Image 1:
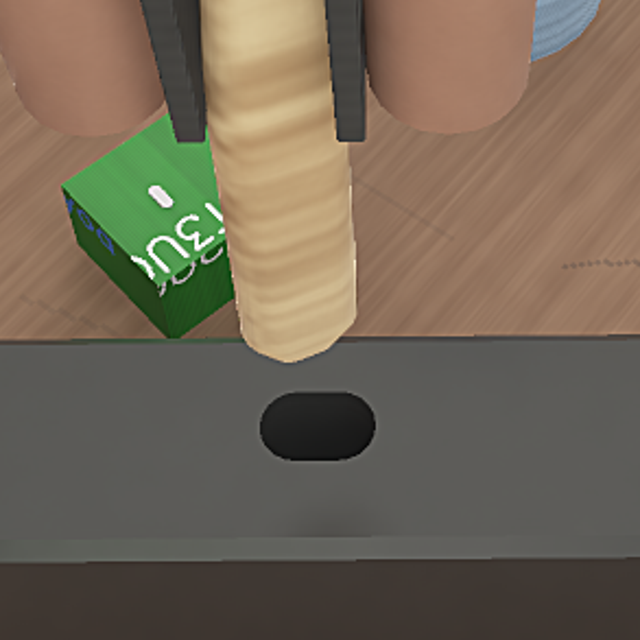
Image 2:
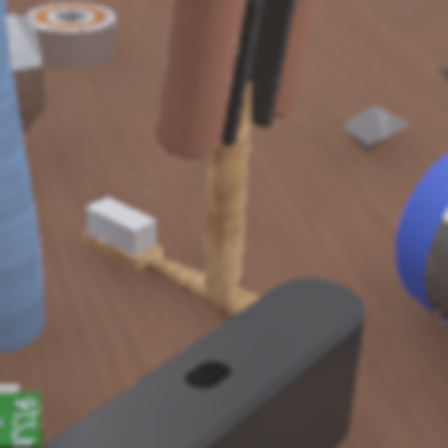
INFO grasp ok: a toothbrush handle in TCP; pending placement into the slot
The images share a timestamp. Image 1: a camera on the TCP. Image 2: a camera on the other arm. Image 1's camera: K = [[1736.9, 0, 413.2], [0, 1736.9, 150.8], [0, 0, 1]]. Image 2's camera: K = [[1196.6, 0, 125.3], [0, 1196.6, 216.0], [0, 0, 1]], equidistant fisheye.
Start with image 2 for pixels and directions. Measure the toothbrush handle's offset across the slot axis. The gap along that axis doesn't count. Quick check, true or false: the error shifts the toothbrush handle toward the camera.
True
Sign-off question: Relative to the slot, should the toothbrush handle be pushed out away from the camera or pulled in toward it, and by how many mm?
Out away from the camera, 2 mm
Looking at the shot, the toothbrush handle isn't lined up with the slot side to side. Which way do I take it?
Left
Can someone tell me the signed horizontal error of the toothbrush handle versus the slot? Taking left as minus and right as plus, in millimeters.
+2 mm
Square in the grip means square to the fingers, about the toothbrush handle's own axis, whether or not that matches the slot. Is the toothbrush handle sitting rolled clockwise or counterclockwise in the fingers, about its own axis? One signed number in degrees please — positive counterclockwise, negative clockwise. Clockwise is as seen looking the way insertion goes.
+23
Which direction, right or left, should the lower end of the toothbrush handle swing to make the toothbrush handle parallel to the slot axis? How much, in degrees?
0°
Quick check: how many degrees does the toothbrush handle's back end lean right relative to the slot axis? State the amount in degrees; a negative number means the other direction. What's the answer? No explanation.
0
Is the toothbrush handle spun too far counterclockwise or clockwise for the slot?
Counterclockwise
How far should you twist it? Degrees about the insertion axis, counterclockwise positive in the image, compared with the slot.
-23
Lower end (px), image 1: (301, 338)
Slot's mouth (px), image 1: (317, 425)
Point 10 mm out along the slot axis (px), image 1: (312, 377)
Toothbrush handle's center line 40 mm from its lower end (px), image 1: (270, 55)
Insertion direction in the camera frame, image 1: [0.00, 0.60, 0.80]
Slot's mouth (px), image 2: (208, 374)
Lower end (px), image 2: (221, 293)
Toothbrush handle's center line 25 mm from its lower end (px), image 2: (227, 182)
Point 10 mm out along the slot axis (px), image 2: (210, 335)
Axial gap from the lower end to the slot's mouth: 22 mm
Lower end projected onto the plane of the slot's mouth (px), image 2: (216, 379)
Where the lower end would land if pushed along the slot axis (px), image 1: (314, 447)
